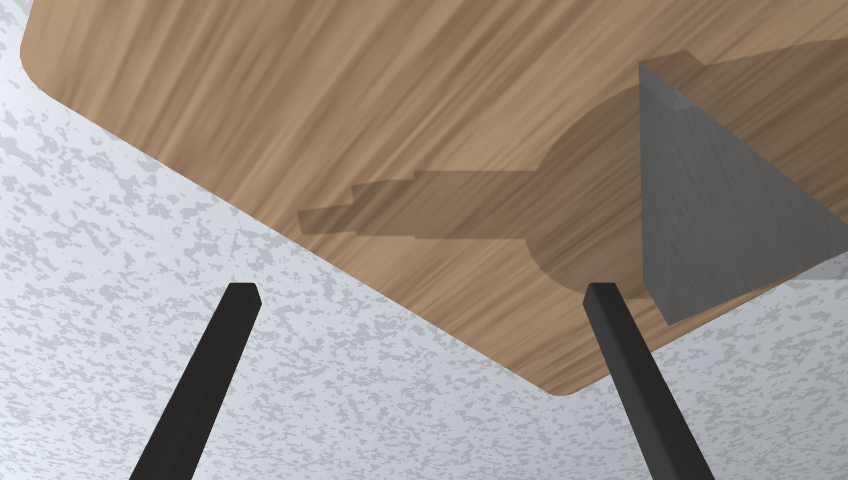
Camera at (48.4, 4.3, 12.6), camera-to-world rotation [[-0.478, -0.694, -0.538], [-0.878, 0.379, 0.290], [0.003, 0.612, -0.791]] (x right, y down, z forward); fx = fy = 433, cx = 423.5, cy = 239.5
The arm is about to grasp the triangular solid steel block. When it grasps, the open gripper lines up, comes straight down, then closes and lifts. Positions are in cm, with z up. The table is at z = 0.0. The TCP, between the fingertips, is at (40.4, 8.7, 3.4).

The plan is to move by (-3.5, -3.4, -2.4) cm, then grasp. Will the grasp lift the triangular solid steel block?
No.

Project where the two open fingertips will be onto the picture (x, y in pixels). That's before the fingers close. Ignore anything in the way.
(416, 275) and (683, 275)

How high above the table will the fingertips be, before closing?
1.0 cm

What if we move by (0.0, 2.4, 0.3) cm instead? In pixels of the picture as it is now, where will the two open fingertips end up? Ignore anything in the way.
(196, 327) and (511, 327)

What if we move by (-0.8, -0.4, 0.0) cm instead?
(286, 307) and (604, 307)
